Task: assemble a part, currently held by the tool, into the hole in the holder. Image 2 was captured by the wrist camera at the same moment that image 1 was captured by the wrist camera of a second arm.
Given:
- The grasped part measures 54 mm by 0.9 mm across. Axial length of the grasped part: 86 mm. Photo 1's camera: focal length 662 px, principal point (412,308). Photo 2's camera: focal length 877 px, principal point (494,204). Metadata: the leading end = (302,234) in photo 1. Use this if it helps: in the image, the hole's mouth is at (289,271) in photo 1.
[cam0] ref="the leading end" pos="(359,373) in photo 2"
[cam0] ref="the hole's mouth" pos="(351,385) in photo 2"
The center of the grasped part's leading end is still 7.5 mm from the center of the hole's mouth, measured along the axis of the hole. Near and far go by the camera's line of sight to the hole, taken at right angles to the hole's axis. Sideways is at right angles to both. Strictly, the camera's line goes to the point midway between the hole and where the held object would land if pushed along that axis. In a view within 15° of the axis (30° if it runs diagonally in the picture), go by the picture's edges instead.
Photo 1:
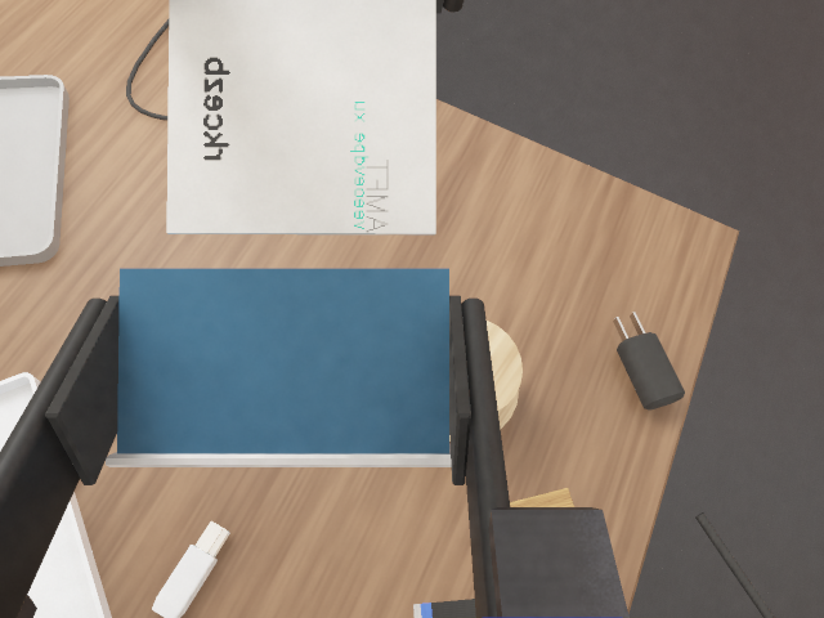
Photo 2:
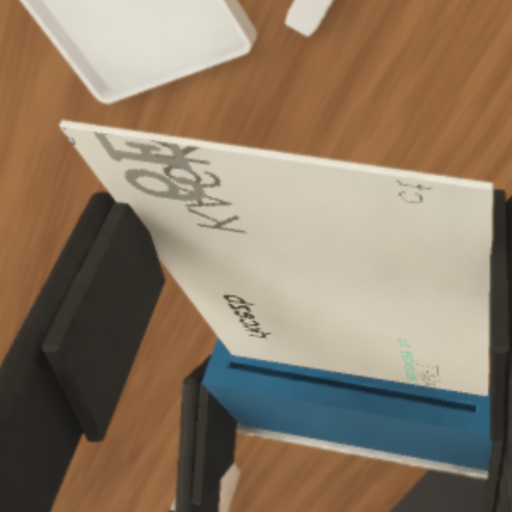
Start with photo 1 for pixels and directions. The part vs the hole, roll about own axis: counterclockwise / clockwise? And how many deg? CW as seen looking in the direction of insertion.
counterclockwise, 1°
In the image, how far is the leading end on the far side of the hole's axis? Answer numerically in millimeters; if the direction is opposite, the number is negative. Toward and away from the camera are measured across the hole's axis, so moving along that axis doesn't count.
0
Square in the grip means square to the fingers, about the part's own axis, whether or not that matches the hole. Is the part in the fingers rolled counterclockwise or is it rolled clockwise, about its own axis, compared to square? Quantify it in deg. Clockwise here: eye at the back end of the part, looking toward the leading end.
clockwise, 9°
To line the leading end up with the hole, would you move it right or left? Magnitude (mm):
left, 2 mm
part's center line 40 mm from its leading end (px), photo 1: (303,38)
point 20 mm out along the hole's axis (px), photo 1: (289,171)
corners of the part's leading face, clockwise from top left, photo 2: (240,352), (481,391), (480,395), (238,356)
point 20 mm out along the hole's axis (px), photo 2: (338,355)
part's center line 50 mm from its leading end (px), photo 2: (320,274)
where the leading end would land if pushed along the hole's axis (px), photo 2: (363,384)
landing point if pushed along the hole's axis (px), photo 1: (301,271)
